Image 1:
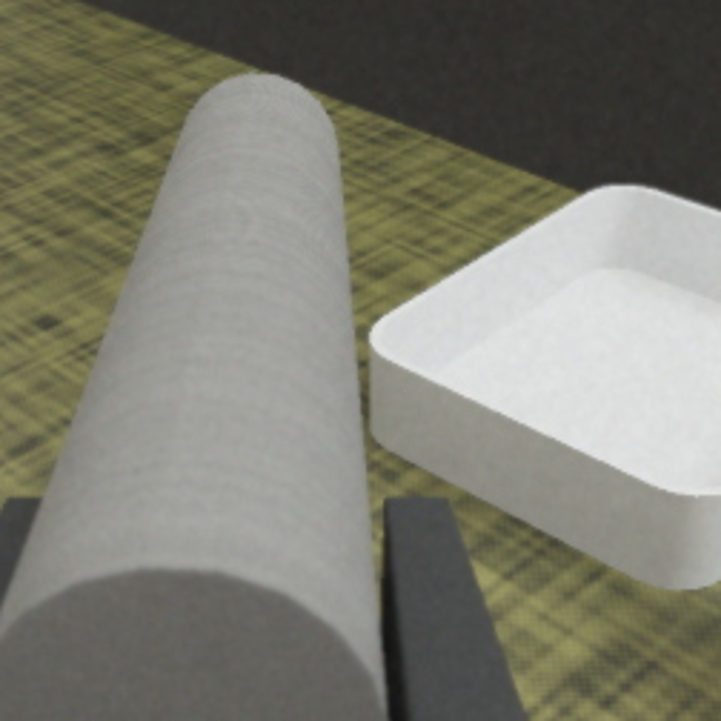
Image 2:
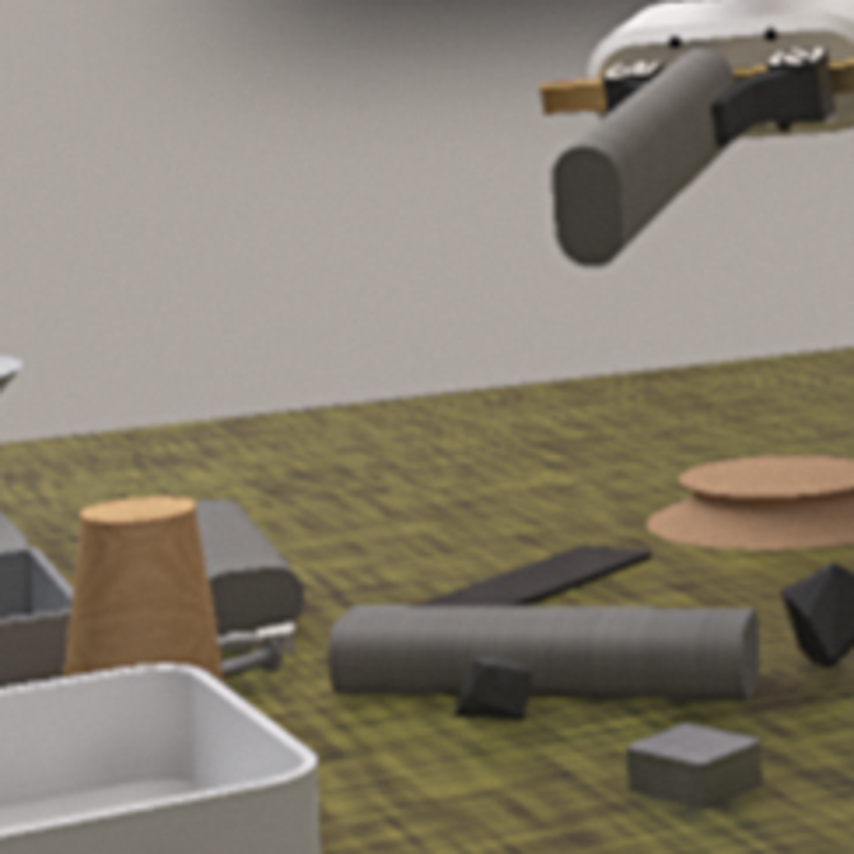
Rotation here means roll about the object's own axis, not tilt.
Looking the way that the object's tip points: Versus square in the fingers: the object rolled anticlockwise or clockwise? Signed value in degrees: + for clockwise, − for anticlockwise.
-5.4

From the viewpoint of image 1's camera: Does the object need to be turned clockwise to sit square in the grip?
yes

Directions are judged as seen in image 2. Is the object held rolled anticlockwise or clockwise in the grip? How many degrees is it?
clockwise, 5.4°

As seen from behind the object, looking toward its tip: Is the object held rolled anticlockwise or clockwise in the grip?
anticlockwise
